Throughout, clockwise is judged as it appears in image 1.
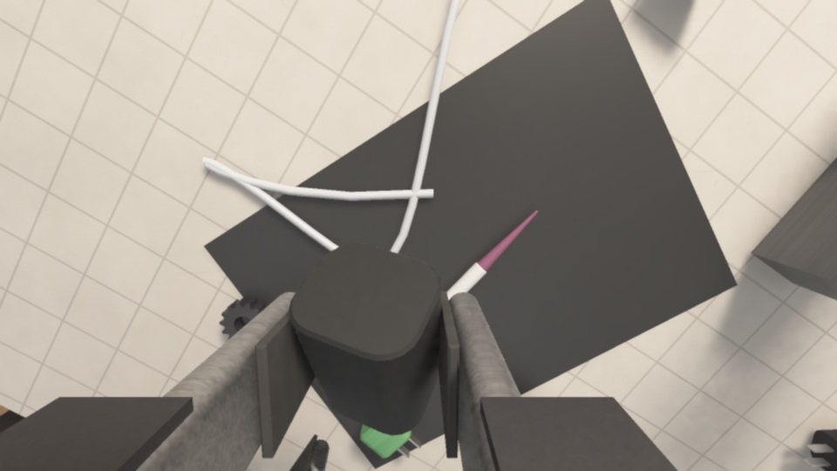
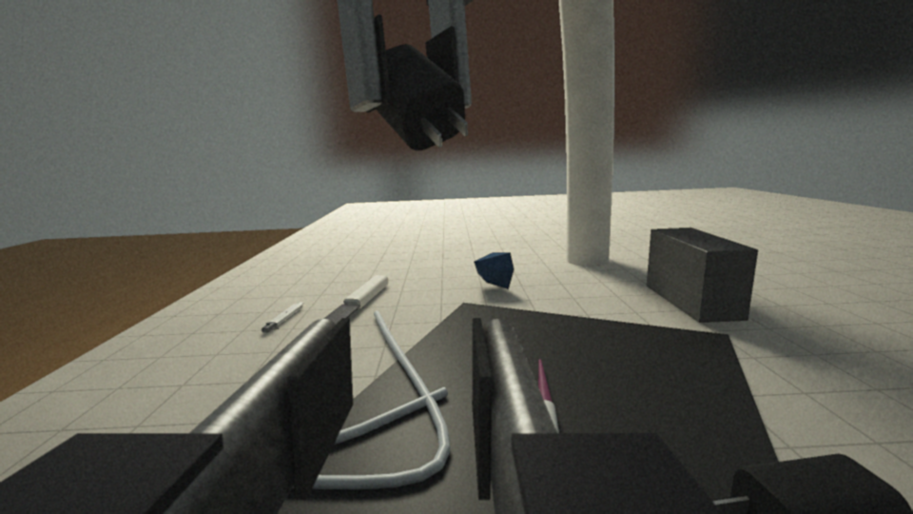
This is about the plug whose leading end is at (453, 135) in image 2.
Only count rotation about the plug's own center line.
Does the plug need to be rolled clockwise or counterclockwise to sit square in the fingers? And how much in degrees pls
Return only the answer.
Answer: 23° counterclockwise
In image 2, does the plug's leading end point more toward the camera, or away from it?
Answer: toward
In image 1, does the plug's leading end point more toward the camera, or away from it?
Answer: away
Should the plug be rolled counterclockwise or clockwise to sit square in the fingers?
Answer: counterclockwise
